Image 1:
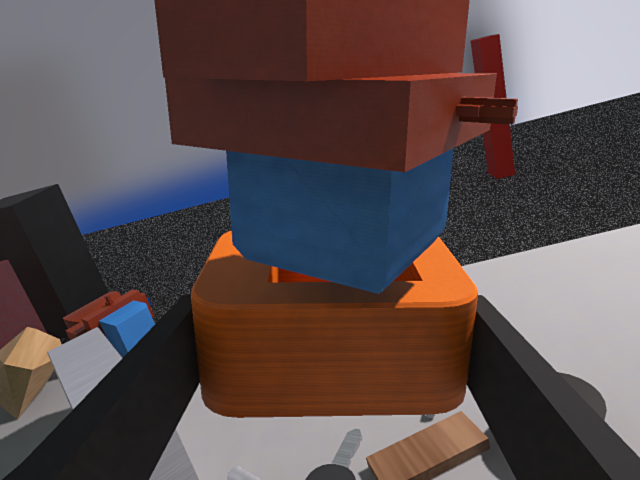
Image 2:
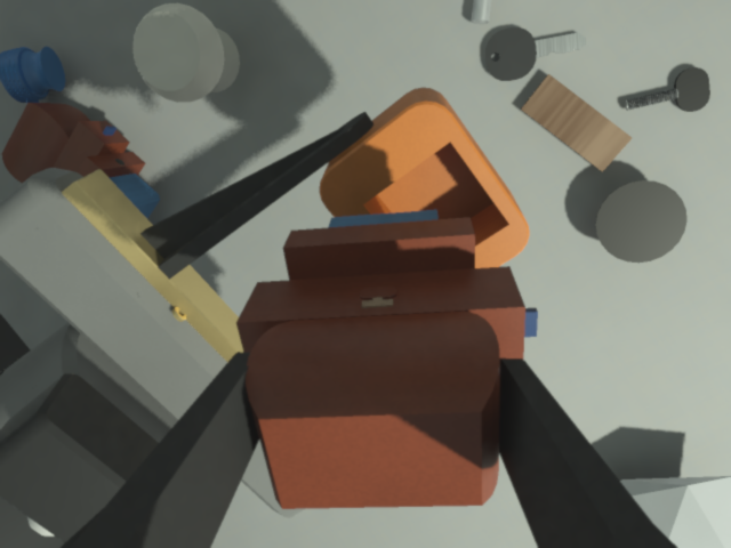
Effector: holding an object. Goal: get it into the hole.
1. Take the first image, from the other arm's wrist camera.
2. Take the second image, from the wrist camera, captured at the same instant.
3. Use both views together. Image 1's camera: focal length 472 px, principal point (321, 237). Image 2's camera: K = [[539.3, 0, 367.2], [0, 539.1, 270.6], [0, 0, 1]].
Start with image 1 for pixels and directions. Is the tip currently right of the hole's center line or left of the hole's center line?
right
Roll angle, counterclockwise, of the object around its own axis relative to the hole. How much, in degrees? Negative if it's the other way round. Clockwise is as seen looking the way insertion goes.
-32.2
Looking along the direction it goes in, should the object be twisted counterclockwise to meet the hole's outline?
Yes.
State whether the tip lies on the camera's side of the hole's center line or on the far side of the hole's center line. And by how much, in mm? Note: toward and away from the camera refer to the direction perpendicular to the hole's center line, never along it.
camera's side, 16.9 mm
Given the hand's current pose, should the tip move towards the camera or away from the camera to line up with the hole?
away
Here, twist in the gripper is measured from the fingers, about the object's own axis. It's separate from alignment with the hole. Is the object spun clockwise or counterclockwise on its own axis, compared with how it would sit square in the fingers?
counterclockwise
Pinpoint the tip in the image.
(344, 250)
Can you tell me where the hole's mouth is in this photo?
(340, 252)
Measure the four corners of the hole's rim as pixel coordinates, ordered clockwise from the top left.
(277, 231), (396, 230), (423, 280), (267, 282)
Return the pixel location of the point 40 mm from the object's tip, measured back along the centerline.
(349, 10)
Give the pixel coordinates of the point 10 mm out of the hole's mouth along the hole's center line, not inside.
(341, 209)
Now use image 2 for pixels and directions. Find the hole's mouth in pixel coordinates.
(436, 214)
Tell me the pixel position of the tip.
(388, 256)
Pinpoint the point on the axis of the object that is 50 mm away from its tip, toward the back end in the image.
(381, 363)
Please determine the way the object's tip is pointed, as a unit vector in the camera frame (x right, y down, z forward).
[0.06, -0.47, 0.88]
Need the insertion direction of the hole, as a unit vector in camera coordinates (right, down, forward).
[0.06, -0.46, 0.89]
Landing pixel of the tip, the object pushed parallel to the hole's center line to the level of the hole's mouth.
(389, 245)
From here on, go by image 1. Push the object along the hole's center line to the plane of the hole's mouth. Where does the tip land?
(343, 285)
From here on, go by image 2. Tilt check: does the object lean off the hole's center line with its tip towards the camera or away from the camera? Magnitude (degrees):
towards, 0.4 deg
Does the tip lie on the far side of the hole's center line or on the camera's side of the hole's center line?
far side
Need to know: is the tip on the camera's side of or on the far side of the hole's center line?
far side
